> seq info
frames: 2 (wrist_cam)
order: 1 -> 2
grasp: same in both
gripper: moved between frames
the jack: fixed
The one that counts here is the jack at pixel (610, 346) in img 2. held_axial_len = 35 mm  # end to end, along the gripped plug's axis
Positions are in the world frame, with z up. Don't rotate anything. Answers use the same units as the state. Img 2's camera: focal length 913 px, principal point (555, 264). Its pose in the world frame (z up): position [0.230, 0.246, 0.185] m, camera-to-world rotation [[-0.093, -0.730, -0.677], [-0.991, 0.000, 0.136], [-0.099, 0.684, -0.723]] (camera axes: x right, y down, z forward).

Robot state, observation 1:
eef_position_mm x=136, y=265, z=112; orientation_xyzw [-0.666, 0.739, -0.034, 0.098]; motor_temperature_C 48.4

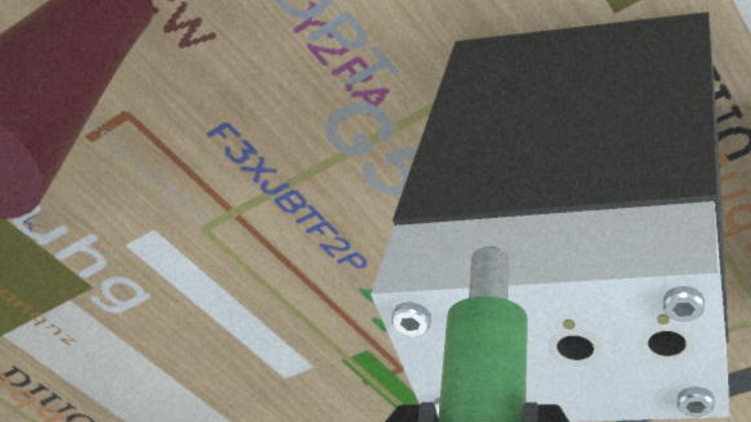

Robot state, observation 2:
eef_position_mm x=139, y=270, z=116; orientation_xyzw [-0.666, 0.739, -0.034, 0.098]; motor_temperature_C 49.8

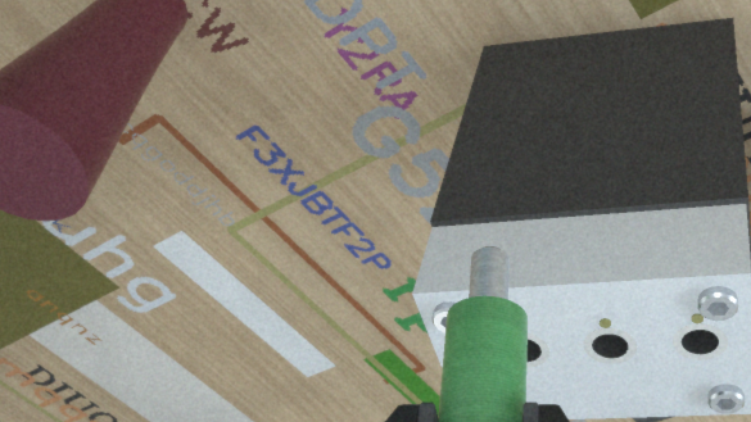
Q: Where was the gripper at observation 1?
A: x=136, y=265, z=112

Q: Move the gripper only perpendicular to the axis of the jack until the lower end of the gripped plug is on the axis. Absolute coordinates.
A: x=109, y=255, z=116
